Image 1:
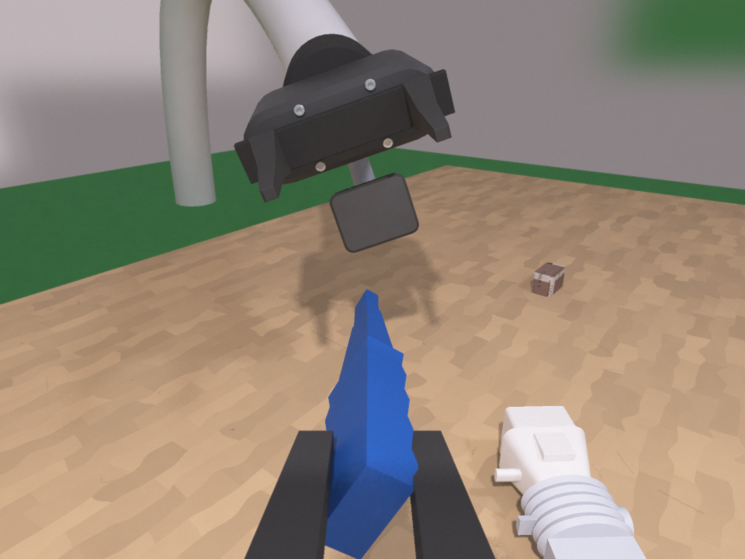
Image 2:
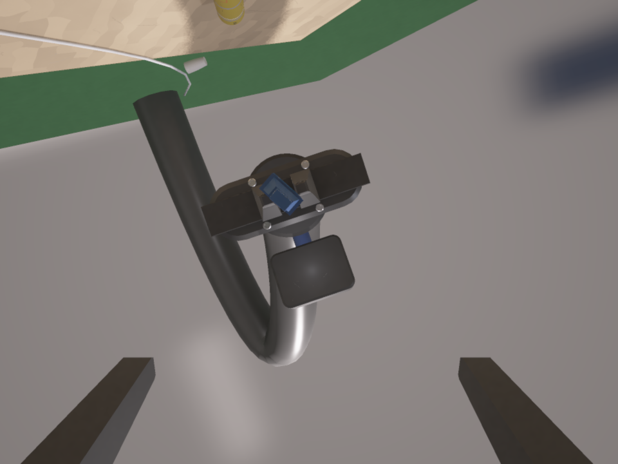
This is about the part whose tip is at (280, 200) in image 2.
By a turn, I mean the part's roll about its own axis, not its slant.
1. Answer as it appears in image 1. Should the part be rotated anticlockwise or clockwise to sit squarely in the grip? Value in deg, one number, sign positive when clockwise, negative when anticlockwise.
-30
